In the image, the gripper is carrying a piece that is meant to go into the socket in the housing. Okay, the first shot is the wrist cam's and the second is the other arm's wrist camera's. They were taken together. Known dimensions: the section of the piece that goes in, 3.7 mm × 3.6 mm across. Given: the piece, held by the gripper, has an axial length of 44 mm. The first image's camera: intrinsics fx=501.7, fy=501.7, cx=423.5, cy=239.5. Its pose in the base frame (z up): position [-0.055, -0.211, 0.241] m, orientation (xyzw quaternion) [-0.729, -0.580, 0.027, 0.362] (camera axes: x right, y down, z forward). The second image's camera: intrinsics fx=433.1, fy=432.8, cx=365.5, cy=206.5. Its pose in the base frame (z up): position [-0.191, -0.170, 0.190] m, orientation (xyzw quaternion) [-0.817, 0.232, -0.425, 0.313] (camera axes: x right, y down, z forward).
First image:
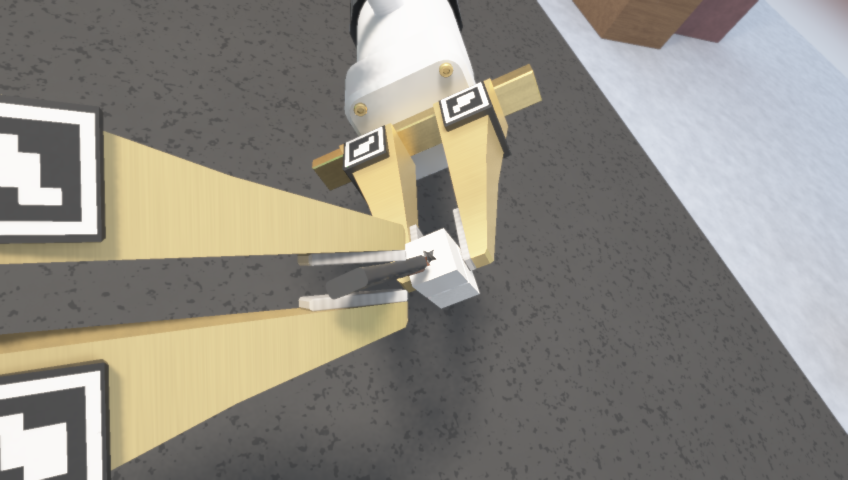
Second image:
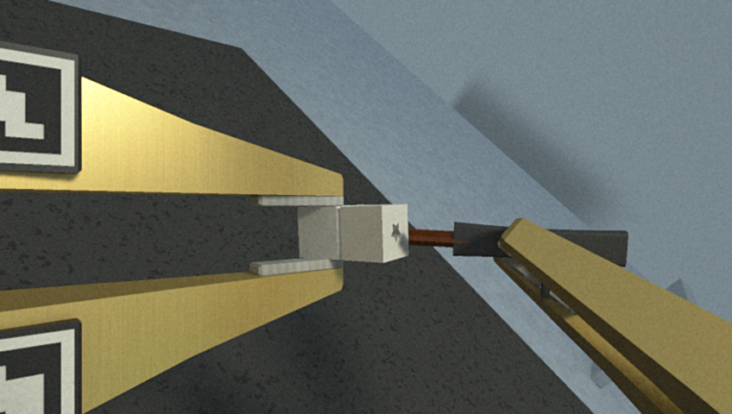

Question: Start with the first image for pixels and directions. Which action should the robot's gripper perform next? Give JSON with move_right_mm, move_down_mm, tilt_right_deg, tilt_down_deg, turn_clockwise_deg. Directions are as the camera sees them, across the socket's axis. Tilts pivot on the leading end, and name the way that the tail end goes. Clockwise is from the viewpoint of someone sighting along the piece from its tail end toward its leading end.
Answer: {"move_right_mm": 0.5, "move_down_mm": -2.2, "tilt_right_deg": -2, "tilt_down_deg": -23, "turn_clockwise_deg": 1}
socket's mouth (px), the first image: (428, 257)
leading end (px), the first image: (423, 263)
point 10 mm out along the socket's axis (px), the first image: (413, 243)
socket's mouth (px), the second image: (395, 231)
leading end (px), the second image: (408, 236)
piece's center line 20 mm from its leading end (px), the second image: (502, 241)
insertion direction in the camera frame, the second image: [-0.84, 0.01, 0.54]
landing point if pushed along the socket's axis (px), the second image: (400, 236)
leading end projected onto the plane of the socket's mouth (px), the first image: (426, 266)
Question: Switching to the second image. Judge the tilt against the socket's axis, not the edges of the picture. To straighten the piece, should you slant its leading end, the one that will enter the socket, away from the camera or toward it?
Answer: away
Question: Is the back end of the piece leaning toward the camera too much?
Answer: No
